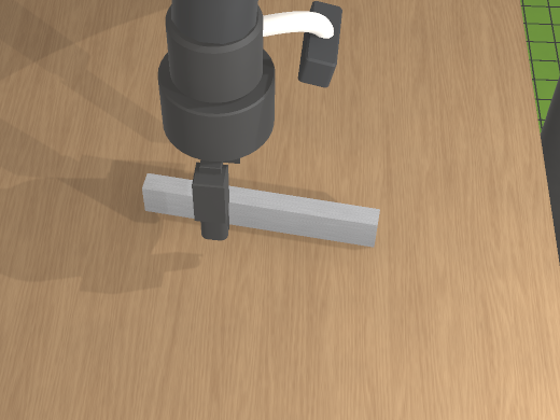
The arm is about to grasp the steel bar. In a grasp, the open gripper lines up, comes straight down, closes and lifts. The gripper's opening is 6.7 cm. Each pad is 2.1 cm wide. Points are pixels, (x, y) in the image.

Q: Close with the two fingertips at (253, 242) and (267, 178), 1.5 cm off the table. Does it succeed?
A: Yes.
